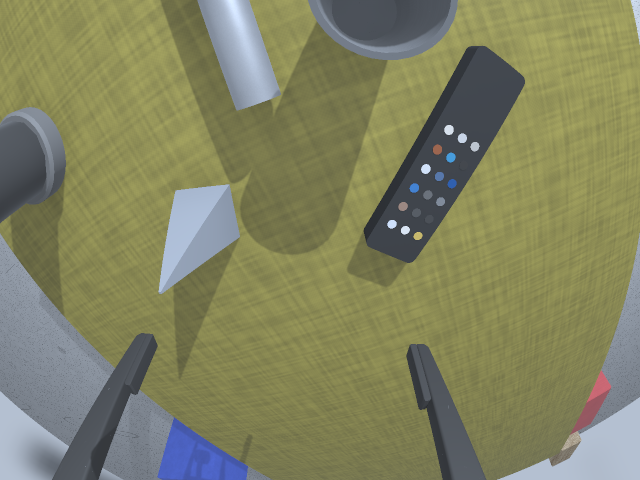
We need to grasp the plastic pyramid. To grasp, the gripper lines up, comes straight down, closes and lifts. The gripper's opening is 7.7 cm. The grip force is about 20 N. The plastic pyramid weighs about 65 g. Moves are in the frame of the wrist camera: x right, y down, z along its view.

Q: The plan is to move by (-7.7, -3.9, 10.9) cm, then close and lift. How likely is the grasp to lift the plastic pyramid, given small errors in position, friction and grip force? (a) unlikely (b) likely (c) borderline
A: a
